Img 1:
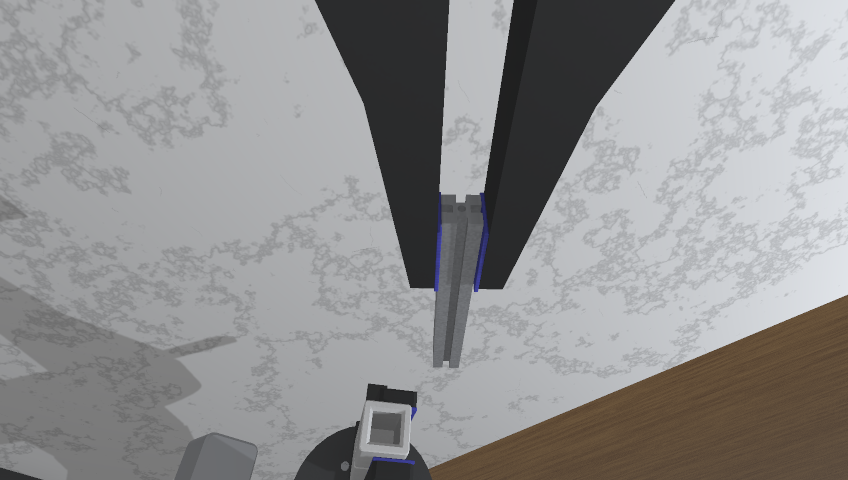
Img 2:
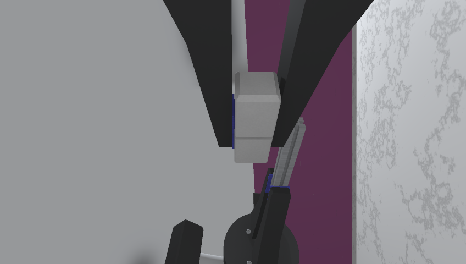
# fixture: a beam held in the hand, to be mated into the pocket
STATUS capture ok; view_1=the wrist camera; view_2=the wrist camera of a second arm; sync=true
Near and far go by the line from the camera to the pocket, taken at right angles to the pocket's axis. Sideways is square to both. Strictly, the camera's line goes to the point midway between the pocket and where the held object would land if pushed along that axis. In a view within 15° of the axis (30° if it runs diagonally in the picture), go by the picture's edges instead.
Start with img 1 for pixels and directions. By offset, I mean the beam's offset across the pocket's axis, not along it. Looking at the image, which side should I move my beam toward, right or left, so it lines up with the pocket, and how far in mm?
Left, 8.5 mm
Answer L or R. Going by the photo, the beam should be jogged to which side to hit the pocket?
L
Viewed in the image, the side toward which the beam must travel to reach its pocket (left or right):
Left
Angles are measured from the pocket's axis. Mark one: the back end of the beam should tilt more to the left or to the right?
right
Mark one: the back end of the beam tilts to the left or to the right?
left
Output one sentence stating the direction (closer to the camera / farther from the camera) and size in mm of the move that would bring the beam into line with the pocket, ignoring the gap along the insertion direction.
Move it 34.1 mm closer to the camera.
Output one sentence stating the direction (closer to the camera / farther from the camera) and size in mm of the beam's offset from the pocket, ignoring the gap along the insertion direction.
The beam is 34.1 mm farther from the camera.
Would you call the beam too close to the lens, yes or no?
No
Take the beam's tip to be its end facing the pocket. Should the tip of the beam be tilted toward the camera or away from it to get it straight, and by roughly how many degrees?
Toward the camera, 6°
